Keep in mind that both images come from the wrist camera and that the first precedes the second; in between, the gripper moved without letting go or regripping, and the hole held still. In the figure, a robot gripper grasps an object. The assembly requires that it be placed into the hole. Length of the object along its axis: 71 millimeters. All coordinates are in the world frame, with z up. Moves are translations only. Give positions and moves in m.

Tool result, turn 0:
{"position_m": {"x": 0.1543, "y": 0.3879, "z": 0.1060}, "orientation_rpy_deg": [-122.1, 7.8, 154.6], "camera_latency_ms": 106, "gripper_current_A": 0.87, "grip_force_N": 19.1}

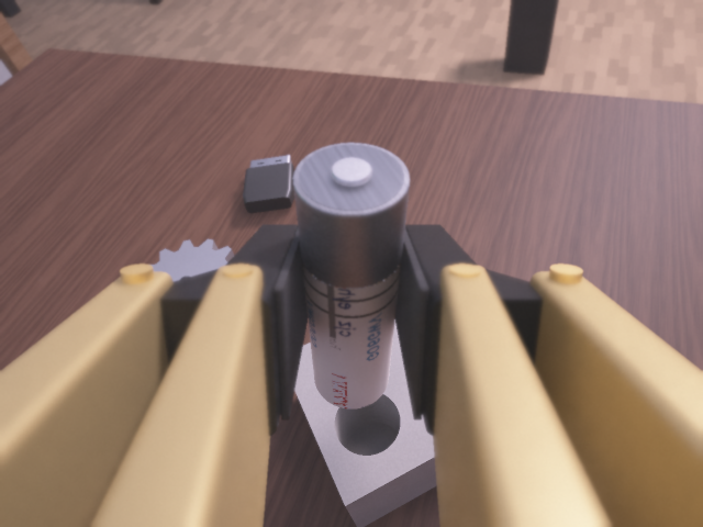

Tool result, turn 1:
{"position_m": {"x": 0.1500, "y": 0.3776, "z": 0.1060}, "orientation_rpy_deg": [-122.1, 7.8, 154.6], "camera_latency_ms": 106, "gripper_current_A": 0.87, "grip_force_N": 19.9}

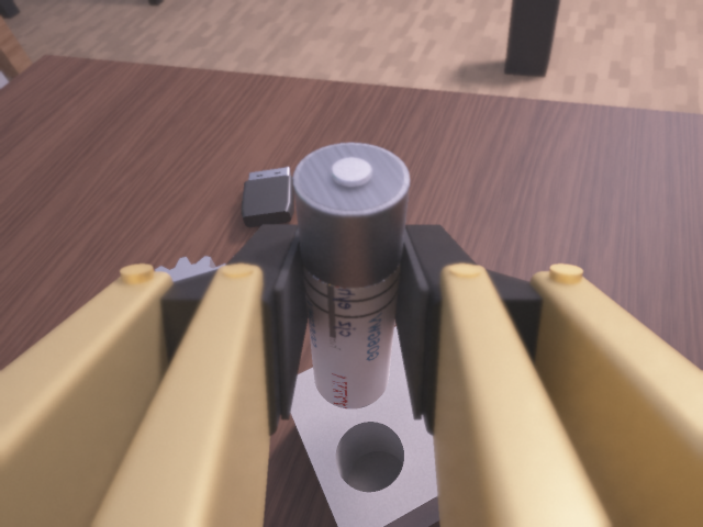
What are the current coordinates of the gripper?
{"x": 0.1500, "y": 0.3776, "z": 0.1060}
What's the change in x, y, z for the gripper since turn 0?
{"x": -0.0043, "y": -0.0103, "z": 0.0000}
